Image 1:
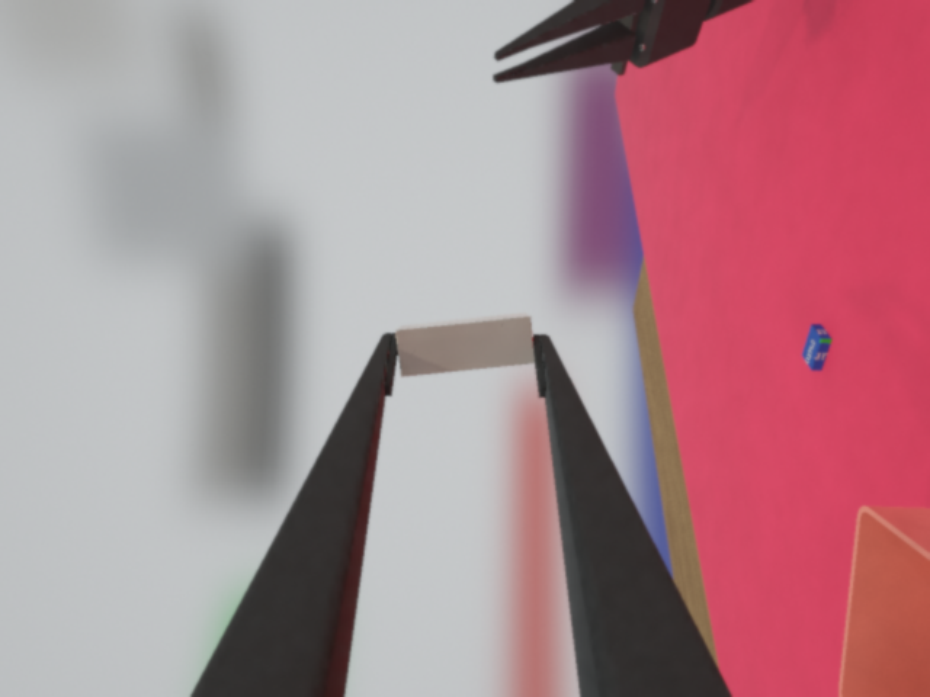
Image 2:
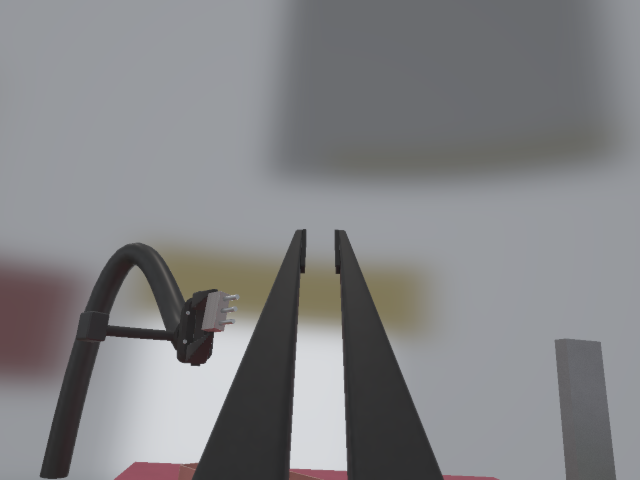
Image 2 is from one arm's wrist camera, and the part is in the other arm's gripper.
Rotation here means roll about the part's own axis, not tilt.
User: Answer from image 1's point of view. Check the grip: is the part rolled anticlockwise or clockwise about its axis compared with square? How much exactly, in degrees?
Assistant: anticlockwise, 7°
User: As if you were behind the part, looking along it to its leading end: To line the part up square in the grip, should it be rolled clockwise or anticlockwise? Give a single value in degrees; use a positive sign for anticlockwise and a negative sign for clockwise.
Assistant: -7
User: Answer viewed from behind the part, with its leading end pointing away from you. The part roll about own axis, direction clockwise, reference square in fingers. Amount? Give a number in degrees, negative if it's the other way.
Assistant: -7
